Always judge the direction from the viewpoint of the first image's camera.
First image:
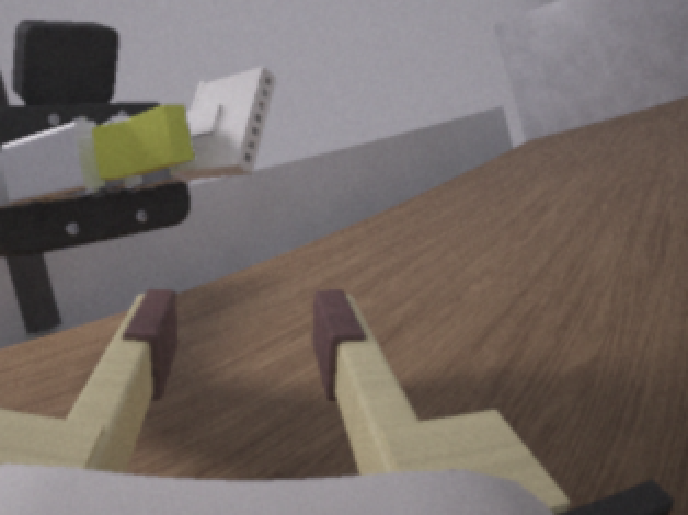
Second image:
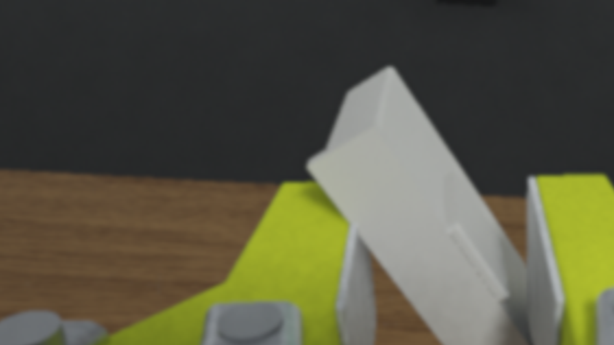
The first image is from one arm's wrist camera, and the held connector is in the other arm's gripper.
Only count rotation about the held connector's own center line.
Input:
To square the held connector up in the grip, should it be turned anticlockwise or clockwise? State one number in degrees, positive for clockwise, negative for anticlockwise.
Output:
-31

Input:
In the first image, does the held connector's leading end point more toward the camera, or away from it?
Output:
toward
